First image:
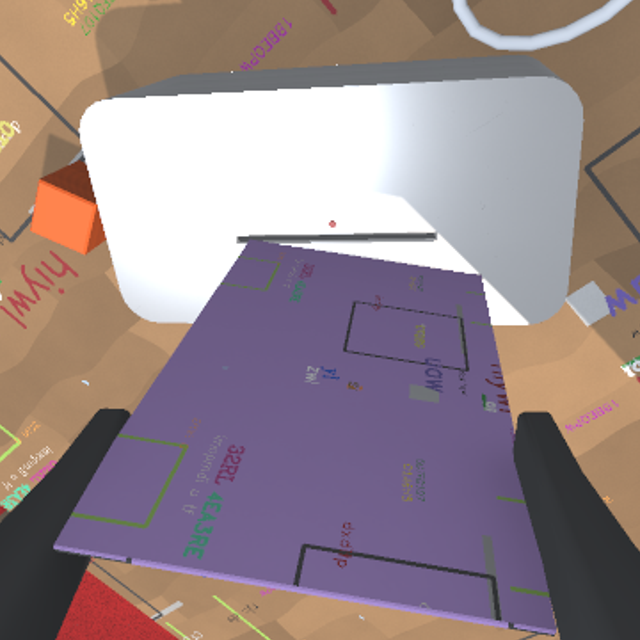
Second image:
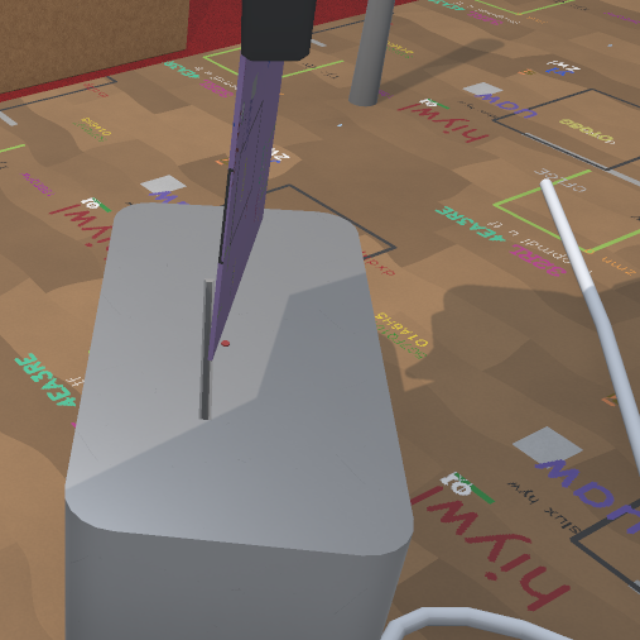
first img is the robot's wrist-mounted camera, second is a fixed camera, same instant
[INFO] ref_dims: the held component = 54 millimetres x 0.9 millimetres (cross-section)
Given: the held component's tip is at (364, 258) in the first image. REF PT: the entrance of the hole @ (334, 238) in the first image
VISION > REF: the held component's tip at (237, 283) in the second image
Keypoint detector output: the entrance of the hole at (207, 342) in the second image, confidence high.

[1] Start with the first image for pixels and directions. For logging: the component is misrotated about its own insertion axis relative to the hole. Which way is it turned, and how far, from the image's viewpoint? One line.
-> clockwise 11.1 degrees

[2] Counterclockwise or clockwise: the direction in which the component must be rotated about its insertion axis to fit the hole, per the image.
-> counterclockwise

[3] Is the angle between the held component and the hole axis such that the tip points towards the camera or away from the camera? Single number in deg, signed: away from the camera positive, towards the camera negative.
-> 0.7

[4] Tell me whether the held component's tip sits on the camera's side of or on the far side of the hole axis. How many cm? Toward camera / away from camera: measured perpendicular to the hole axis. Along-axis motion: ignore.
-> Camera's side, 0.86 cm

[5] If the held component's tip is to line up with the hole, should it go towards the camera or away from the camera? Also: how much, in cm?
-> Away, 0.86 cm

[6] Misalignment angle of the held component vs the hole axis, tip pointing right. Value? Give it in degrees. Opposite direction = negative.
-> -2.1

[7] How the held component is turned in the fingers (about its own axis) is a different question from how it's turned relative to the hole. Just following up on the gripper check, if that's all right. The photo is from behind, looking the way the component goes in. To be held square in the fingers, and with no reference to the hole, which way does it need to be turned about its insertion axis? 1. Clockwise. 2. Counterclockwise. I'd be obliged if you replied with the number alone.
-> 2
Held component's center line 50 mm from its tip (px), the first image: (338, 386)
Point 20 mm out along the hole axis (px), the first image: (320, 268)
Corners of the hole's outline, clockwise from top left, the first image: (240, 237), (431, 234), (432, 239), (241, 242)
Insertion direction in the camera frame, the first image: [0.13, -0.44, 0.89]
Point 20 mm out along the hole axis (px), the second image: (215, 269)
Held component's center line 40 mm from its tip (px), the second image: (259, 103)
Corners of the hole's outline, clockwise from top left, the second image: (206, 281), (212, 281), (208, 415), (201, 415)
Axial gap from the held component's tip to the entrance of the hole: 2.41 cm
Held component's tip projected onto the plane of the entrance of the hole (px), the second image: (226, 374)
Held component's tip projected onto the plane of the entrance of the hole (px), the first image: (375, 222)

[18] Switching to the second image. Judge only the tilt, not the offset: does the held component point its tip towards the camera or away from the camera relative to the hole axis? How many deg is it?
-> Away, 2.2 degrees

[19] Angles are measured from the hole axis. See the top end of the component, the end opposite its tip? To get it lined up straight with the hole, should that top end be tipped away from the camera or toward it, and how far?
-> Away from the camera, 2.2 degrees.
